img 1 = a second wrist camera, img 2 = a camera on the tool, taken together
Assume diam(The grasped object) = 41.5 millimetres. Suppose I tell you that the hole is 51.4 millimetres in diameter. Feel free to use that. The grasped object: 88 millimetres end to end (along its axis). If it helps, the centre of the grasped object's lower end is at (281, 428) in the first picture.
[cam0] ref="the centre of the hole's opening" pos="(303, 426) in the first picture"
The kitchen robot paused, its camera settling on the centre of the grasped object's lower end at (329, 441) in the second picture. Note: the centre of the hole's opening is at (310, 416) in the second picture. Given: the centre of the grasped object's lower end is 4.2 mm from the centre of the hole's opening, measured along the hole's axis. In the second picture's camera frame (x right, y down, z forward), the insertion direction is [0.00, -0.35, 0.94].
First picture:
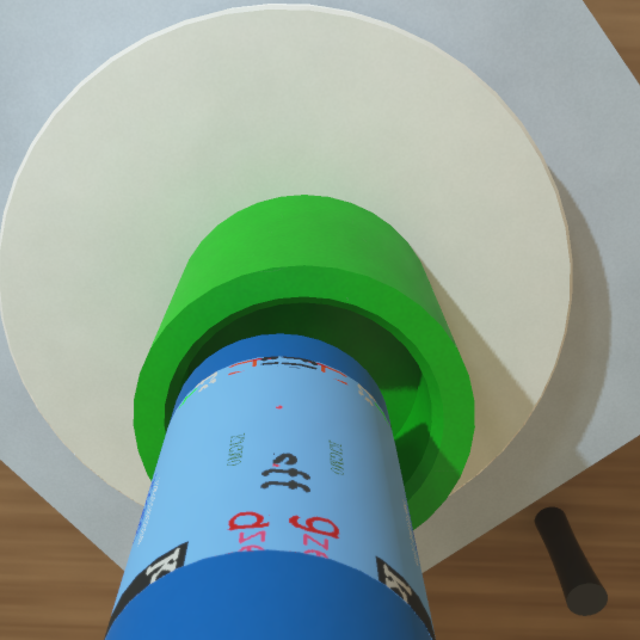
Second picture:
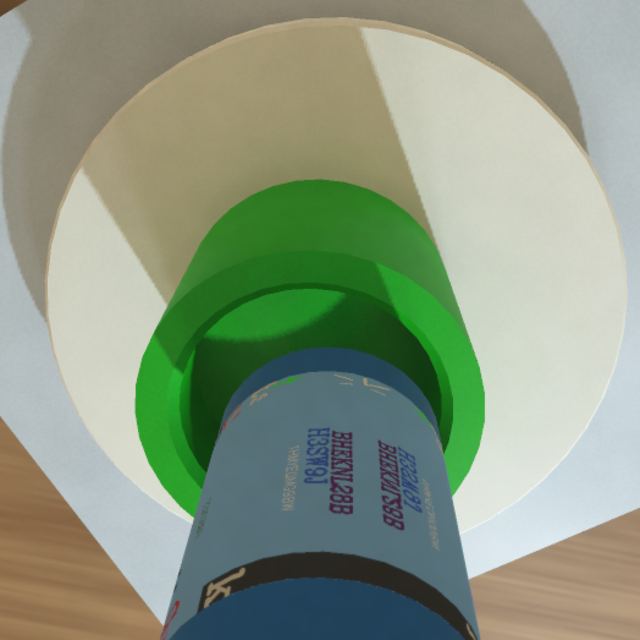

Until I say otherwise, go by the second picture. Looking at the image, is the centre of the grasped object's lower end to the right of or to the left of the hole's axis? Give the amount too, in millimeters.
Right, 3.9 mm
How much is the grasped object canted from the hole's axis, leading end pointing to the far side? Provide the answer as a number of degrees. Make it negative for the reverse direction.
0
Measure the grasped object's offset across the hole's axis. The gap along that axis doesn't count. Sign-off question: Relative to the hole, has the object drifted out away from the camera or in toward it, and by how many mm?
Out away from the camera, 2.8 mm
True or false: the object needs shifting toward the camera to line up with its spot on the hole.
True
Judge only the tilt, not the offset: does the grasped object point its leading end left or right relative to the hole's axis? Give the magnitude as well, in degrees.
0°
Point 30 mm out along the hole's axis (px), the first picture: (303, 522)
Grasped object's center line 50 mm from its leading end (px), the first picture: (272, 624)
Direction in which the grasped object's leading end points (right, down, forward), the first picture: [0.01, -0.35, 0.94]
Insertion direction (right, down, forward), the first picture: [0.02, -0.35, 0.94]
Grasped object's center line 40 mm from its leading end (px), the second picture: (323, 593)
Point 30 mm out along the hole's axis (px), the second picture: (303, 513)
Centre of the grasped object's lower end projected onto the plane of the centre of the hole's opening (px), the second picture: (329, 429)
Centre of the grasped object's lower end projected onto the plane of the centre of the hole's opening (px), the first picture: (281, 416)
